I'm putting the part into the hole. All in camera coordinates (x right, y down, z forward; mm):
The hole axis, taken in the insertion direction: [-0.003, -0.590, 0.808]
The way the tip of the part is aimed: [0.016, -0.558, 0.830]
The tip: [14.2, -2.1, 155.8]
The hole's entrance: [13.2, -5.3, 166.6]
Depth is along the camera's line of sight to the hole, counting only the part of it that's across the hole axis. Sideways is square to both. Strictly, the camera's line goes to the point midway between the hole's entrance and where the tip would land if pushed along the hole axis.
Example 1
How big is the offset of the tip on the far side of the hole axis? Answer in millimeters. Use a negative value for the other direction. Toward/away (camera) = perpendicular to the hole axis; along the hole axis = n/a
-4
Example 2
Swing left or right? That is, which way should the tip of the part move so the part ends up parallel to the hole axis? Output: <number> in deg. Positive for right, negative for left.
-1
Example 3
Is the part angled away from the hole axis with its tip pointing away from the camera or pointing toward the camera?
away
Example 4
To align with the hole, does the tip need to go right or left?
left
